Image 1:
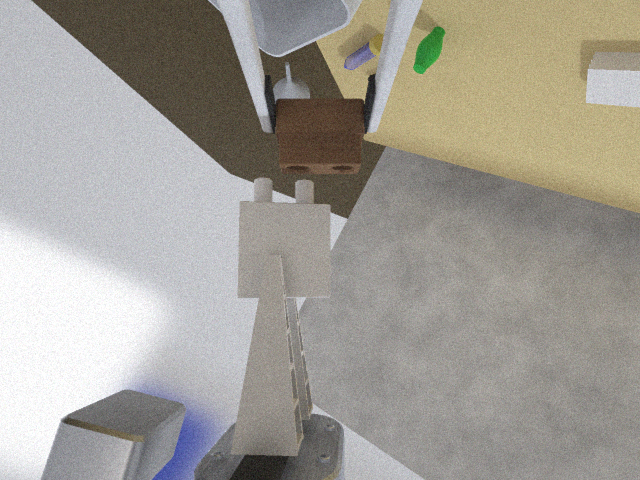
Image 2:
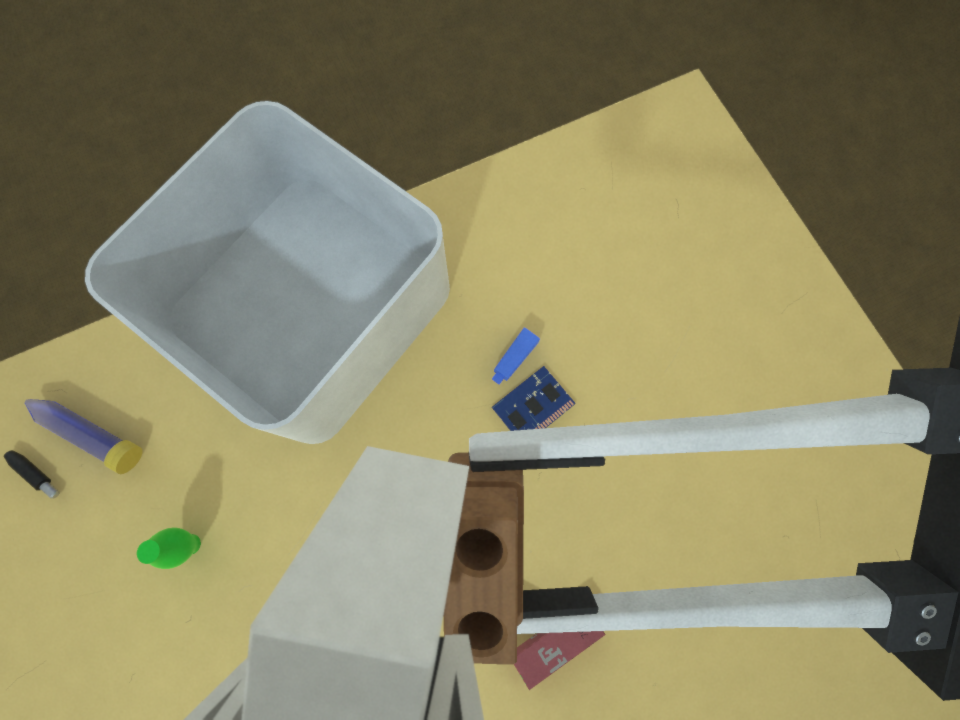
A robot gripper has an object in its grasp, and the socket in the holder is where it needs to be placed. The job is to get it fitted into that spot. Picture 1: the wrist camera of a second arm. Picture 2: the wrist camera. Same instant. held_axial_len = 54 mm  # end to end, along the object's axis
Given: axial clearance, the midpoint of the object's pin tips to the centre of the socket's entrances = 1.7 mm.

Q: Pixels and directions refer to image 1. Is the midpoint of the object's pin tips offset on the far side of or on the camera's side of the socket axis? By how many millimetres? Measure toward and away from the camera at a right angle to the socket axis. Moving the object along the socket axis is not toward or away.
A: 13.5 mm to the far side
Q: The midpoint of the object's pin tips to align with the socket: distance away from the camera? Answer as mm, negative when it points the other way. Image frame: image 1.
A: -13.5
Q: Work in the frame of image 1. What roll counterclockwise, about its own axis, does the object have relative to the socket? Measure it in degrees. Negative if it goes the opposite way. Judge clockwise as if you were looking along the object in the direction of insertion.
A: -11
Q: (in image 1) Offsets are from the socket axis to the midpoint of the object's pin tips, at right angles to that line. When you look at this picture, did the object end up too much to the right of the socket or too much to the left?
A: left
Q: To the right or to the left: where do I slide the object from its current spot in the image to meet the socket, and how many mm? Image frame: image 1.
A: To the right, 16.1 mm
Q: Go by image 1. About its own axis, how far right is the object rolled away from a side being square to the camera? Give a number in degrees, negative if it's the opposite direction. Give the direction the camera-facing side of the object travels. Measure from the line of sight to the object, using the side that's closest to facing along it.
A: 6
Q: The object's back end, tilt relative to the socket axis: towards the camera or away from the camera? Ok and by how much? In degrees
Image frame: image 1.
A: 0°
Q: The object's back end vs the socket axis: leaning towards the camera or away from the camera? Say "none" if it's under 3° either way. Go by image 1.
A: none
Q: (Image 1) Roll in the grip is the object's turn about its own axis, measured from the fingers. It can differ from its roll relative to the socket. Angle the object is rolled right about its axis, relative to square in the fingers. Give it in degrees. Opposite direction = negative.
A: 16
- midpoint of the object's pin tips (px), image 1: [284, 180]
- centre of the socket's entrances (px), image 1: [319, 169]
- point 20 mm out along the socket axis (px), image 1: [319, 214]
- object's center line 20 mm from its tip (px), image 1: [283, 223]
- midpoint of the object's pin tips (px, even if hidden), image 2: [412, 523]
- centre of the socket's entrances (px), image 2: [479, 594]
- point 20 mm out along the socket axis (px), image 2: [472, 672]
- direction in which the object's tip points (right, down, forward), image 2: [0.06, -0.24, 0.97]
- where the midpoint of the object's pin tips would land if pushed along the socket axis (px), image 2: [414, 519]
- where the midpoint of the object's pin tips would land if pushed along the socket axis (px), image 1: [284, 177]
